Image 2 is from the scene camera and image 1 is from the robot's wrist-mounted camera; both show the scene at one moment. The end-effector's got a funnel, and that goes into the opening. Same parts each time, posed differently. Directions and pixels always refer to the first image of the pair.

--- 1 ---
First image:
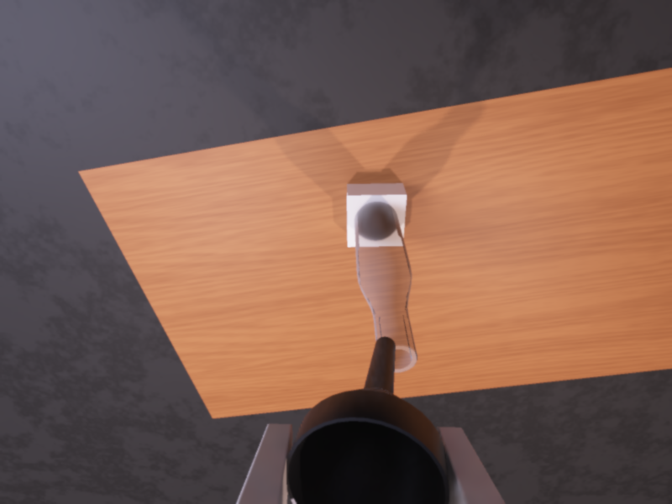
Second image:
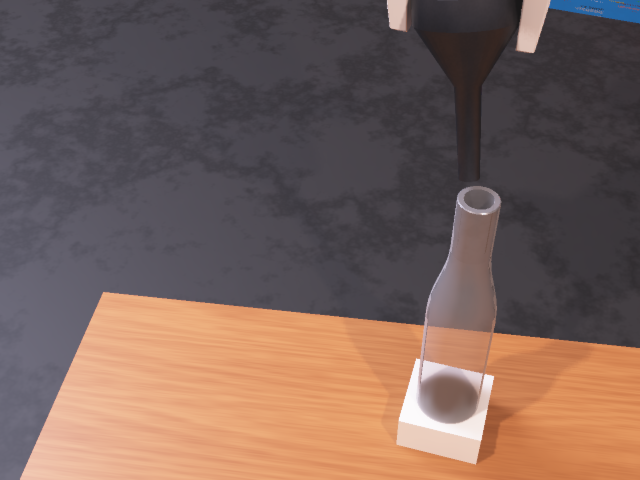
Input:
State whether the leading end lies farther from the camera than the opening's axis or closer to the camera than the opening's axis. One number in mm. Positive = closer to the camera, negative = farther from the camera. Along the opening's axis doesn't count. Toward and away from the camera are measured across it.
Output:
9.6
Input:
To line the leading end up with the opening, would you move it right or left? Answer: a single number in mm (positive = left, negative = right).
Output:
-3.9
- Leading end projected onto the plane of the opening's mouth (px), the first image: (385, 343)

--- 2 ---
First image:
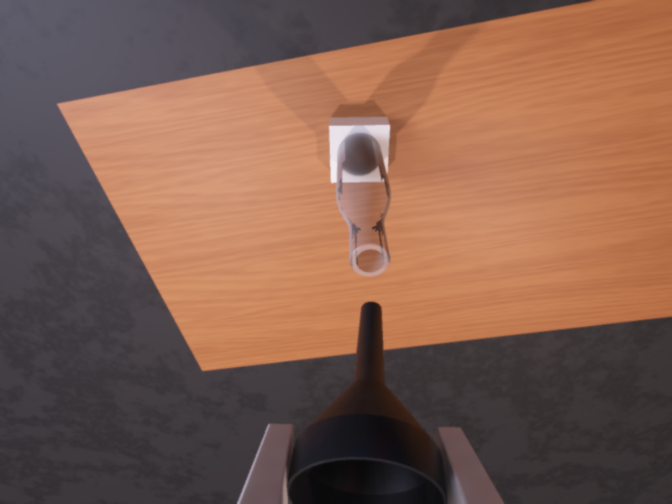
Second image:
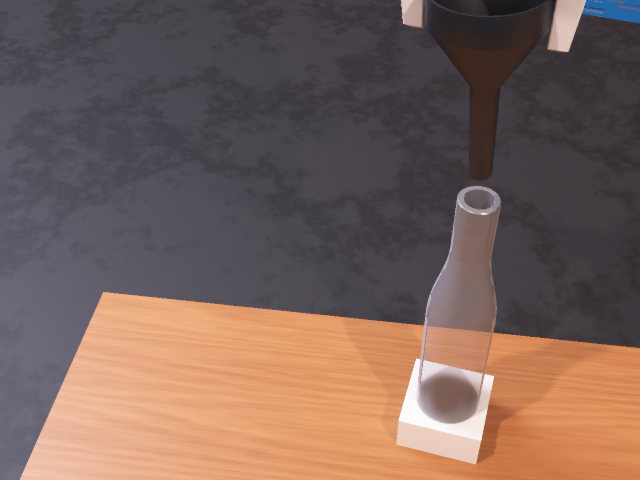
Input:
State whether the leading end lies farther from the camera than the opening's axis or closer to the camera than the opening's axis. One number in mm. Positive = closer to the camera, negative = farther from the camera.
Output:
-8.5
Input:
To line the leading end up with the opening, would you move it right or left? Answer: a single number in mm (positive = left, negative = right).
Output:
-1.3
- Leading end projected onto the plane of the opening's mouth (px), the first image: (368, 278)

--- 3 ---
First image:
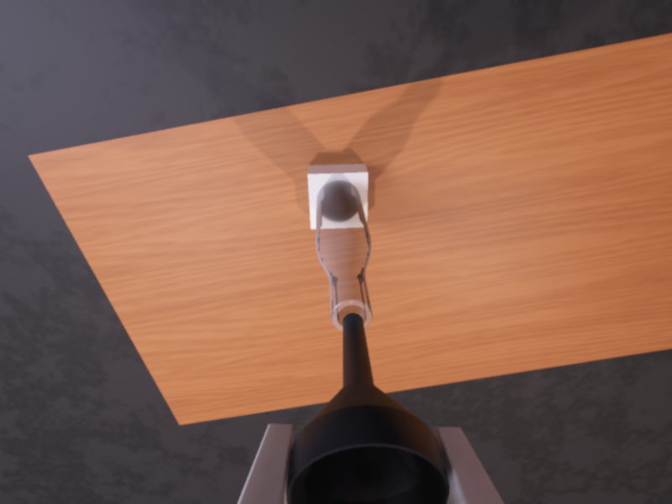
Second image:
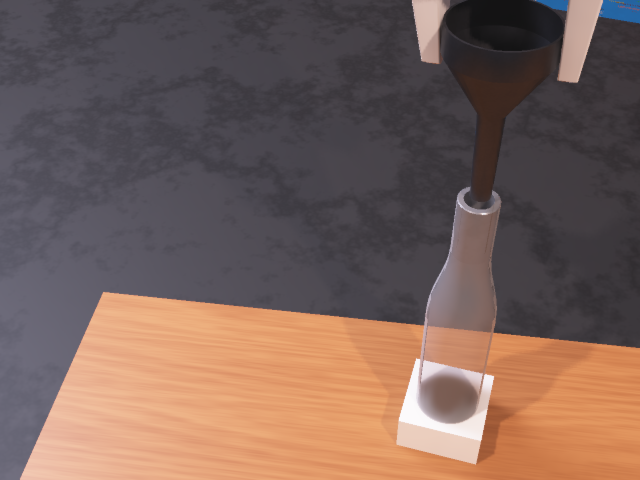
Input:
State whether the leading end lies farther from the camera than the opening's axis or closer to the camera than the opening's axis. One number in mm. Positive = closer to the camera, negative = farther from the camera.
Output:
-0.3
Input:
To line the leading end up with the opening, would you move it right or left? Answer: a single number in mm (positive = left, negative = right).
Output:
0.2
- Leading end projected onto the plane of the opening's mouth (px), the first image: (352, 317)

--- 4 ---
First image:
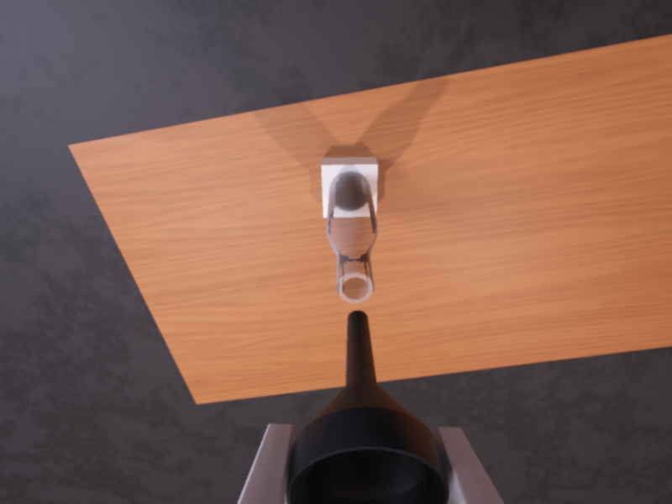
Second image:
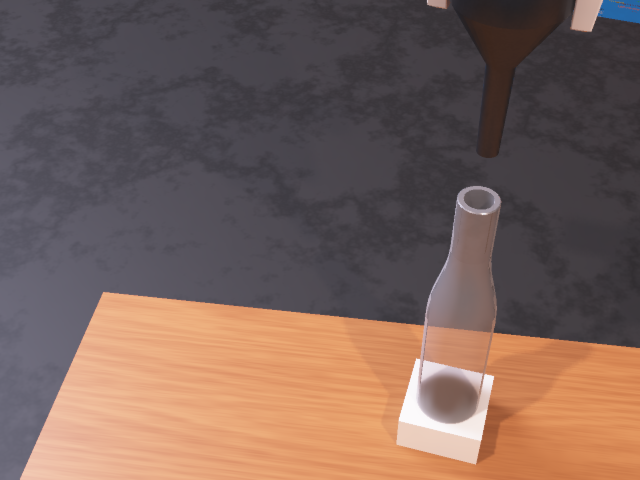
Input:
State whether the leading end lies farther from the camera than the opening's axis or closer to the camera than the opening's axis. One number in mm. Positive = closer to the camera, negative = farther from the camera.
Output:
0.6
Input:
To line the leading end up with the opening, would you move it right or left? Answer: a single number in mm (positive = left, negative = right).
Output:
0.1
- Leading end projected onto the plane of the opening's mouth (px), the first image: (355, 287)
